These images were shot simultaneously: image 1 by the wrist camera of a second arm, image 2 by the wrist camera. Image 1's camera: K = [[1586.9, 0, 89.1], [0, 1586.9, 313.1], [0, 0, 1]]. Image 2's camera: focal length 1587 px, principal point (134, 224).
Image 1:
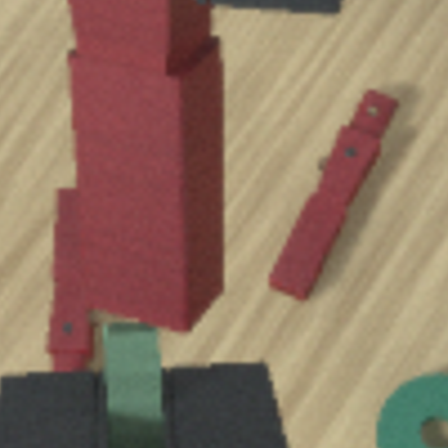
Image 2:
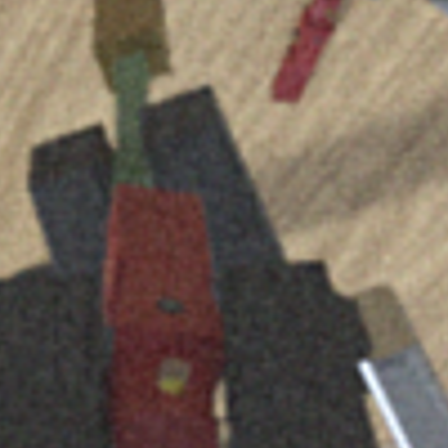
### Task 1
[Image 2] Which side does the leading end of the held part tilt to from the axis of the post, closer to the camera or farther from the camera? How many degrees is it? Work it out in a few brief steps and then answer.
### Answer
Leading end at (154, 218)
50 mm back along its center line: (164, 409)
If it were straight, that would be at (164, 409)
The difference has a component of 0.0 px closer to the camera
At about 9.9 px/mm, that's 0.0 / 9.9 = 0.0 mm
Its back end leans asin(0.0 / 50) = 0° that way
Answer: 0°
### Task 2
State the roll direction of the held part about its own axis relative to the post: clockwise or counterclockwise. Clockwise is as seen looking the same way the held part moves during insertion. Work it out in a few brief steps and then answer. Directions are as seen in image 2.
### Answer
Across its leading end, its midline runs from (111, 211) to (196, 225)
Matched to the post, that would run from (113, 232) to (195, 204)
So it's rolled about 30° clockwise
Answer: Clockwise
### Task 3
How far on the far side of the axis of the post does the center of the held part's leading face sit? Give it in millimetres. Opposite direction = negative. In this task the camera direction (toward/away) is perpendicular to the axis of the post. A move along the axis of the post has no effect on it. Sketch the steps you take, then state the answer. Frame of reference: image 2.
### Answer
Image 2: leading end at (154, 218), post at (135, 211)
Image 1: leading end at (154, 299), post at (131, 327)
Let g be the gap along the axis, d the offset away from image 2's camera, and s the offset to the right in image 2
s ≈ 2.3 mm
In image 2 it looks 0.9 mm out along the axis: 0.34 g + 0.94 d - 0.02 s = 0.9
In image 1 it looks 2.4 mm out along the axis: 0.8 g - 0.57 d - 0.18 s = 2.4
Solving: g = 3.4 mm, d = -0.2 mm
Answer: -0.2
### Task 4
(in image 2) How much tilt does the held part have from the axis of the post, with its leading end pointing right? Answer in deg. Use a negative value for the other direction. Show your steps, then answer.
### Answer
Leading end at (154, 218)
50 mm back along its center line: (164, 409)
If it were straight, that would be at (164, 409)
The difference has a component of 0.0 px right
At about 11.05 px/mm, that's 0.0 / 11.05 = 0.0 mm
Its back end leans asin(0.0 / 50) = 0° that way
Answer: 0
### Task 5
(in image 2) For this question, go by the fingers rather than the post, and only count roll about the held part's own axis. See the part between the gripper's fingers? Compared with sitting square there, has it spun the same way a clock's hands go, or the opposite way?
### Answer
It has spun the same way as a clock's hands, by 13°.
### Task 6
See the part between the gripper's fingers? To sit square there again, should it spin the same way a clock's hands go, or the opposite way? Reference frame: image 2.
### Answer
It should spin the opposite way to a clock's hands, by 13°.
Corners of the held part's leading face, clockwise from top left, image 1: (123, 263), (226, 290), (187, 338), (82, 307)
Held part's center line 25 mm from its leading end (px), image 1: (145, 44)
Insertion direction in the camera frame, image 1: [0.05, 0.80, 0.59]
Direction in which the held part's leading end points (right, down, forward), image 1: [0.05, 0.80, 0.59]
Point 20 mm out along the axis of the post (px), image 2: (136, 273)
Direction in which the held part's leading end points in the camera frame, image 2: [-0.01, -0.35, 0.94]
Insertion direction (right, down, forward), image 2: [-0.01, -0.35, 0.94]
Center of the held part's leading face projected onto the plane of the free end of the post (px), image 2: (153, 209)
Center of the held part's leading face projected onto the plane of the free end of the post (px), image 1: (155, 329)
